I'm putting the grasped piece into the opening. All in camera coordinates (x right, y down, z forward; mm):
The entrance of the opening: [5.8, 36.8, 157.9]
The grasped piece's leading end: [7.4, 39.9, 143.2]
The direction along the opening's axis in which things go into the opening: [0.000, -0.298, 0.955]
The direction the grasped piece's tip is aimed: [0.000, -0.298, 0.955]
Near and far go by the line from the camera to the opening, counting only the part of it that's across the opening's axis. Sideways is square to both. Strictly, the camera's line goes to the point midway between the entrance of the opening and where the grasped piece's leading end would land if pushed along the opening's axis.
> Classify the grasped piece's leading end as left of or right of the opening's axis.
right
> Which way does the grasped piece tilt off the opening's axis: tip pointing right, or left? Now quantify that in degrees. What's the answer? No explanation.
0°
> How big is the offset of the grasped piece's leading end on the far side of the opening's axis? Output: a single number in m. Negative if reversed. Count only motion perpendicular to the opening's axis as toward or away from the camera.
-0.0013
